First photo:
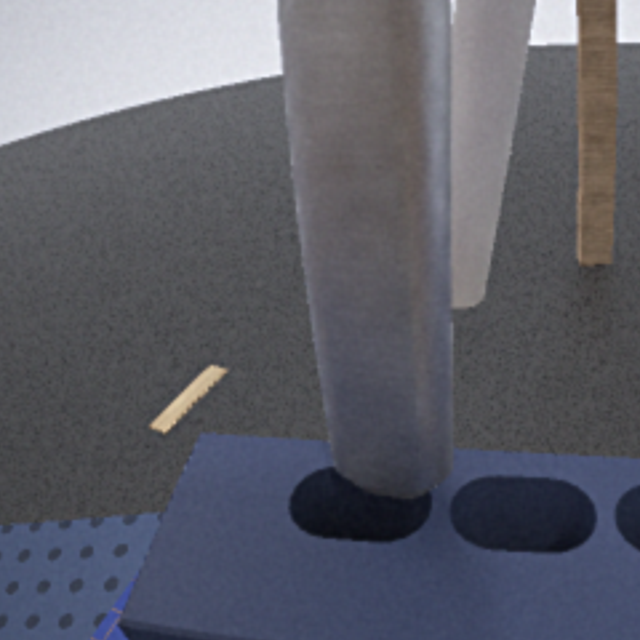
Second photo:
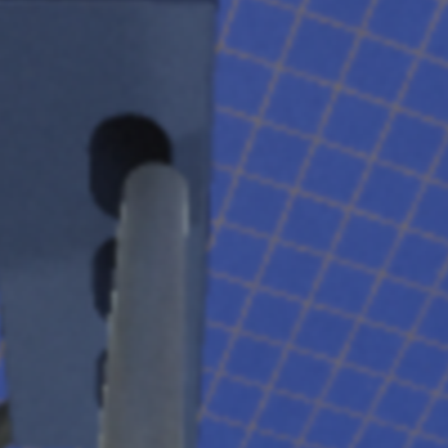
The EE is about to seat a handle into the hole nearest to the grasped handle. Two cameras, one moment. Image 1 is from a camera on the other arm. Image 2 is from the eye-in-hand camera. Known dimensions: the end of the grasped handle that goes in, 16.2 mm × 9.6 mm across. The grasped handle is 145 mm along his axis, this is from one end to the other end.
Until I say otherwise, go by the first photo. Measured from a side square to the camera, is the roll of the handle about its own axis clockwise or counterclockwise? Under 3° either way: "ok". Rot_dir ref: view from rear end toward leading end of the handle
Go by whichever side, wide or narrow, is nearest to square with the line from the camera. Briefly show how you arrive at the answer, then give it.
Across its leading end, its midline runs from x=361, y=476 to x=429, y=485
Square to the camera, that would run from x=359, y=484 to x=430, y=477
So it's rolled about 18° clockwise
=> Clockwise

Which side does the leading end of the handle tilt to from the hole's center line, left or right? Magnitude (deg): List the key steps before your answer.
Leading end at x=395, y=481
50 mm back along its center line: x=367, y=107
If it were straight, that would be at x=363, y=113
The difference has a component of 5.6 px right
At about 10.6 px/mm, that's 5.6 / 10.6 = 0.5 mm
Its rear end leans asin(0.5 / 50) = 1° that way, so its leading end points left
=> Left, 1°

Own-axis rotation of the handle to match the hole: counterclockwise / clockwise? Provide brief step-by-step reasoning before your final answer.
Across its leading end, its midline runs from x=361, y=476 to x=429, y=485
Matched to the hole, that would run from x=360, y=478 to x=430, y=483
So it's rolled about 6° clockwise
=> Counterclockwise

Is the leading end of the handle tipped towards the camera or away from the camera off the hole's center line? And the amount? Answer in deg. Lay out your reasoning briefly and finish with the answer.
Leading end at x=395, y=481
50 mm back along its center line: x=367, y=107
If it were straight, that would be at x=363, y=113
The difference has a component of 6.9 px away from the camera
At about 3.09 px/mm, that's 6.9 / 3.09 = 2.2 mm
Its rear end leans asin(2.2 / 50) = 3° that way, so its leading end points towards the camera
=> Towards, 3°

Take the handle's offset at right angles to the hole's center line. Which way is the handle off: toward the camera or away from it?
Away from the camera, 2.4 mm.

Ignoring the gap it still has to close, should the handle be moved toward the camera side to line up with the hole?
Yes
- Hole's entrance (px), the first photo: x=359, y=502
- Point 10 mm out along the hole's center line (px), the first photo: x=350, y=449
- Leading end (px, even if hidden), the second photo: x=154, y=196
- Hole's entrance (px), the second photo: x=130, y=169
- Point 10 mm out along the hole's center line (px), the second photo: x=124, y=202
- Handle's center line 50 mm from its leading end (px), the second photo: x=141, y=409
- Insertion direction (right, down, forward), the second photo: [0.06, -0.71, 0.70]
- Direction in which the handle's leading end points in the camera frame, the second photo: [0.01, -0.71, 0.70]
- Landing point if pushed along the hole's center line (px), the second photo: x=154, y=193
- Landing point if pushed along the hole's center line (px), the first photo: x=395, y=484
